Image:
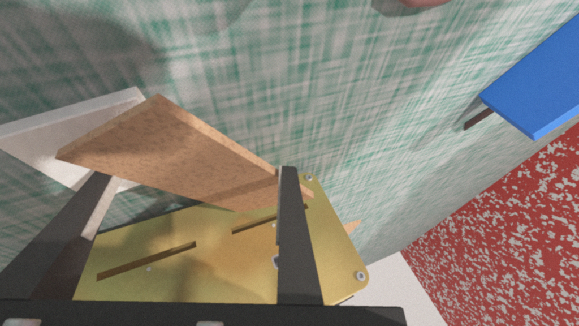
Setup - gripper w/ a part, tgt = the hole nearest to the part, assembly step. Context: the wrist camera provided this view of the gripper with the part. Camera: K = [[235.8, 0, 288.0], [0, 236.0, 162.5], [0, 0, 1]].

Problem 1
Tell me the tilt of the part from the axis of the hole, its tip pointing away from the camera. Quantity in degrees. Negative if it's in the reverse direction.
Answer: 11.8
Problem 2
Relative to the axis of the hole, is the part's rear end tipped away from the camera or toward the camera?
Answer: toward
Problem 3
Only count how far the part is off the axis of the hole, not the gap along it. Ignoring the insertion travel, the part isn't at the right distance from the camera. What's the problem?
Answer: It's too far from the camera.
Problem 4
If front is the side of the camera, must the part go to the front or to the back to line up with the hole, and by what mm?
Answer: To the front, 2 mm.
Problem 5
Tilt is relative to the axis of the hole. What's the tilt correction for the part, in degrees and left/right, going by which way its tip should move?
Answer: 32.4° left
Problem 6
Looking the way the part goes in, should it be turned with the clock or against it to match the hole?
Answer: Against it
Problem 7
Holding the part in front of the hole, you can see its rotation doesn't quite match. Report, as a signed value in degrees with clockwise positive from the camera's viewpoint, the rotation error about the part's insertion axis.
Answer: +22.1 degrees
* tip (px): (274, 203)
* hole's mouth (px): (270, 218)
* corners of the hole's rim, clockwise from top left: (230, 228), (306, 202), (308, 208), (231, 234)
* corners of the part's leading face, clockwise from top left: (240, 206), (313, 192), (314, 198), (240, 212)
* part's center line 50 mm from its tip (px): (203, 174)
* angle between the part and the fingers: 79.0 degrees
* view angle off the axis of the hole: 24.0 degrees
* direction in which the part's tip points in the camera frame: [0.48, 0.35, 0.80]
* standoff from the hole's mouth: 16 mm
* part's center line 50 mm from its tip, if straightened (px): (274, 141)
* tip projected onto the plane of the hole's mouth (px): (274, 215)
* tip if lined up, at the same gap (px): (270, 205)
